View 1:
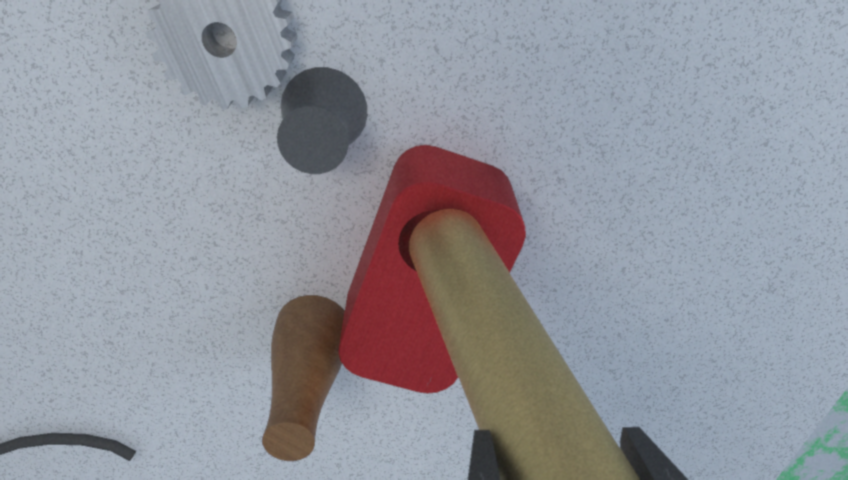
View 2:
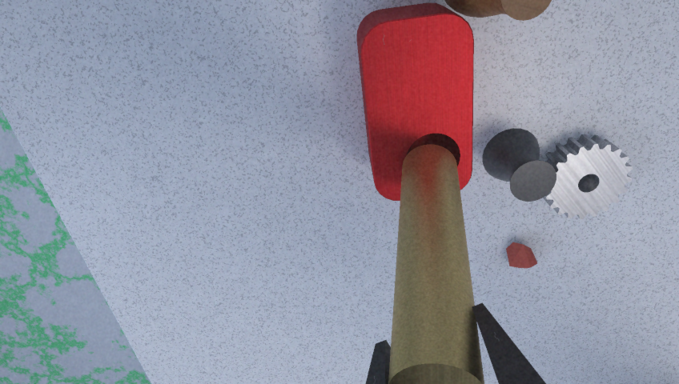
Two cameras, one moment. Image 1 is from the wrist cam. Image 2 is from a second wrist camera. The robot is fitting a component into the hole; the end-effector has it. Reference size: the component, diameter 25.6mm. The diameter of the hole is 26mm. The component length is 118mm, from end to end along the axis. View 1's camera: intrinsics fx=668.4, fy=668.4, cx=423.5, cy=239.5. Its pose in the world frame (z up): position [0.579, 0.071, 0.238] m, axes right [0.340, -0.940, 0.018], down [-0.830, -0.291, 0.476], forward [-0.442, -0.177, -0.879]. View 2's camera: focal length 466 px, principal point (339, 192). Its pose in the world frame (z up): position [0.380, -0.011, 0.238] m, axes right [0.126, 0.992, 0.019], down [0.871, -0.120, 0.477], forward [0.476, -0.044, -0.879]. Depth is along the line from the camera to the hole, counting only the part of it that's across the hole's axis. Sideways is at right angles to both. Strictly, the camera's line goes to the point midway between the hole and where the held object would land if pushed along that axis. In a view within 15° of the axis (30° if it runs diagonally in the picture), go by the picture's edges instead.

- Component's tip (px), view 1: (446, 243)
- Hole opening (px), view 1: (435, 243)
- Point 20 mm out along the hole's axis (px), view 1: (437, 274)
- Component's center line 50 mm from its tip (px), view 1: (488, 327)
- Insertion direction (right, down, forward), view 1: [-0.02, -0.48, 0.88]
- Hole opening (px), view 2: (433, 158)
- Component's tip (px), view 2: (429, 168)
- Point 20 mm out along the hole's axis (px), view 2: (441, 177)
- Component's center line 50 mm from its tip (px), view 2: (431, 234)
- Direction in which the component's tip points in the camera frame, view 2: [0.14, -0.55, 0.82]
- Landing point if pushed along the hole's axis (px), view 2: (428, 165)
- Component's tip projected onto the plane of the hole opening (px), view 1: (445, 238)
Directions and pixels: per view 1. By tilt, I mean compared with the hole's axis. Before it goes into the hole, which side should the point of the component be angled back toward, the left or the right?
It should be angled back toward the right.
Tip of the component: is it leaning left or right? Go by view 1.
Left.
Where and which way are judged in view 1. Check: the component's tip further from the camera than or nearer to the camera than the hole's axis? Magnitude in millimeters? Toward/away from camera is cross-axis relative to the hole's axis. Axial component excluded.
Nearer, 1.8 mm
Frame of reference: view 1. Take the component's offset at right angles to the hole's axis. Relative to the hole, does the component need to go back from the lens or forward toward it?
Back from the lens, 1.8 mm.
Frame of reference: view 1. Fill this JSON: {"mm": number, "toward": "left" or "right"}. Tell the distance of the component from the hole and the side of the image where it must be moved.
{"mm": 3.6, "toward": "left"}
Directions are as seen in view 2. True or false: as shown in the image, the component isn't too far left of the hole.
False
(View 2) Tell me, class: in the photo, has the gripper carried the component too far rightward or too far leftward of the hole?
It has carried it too far leftward.
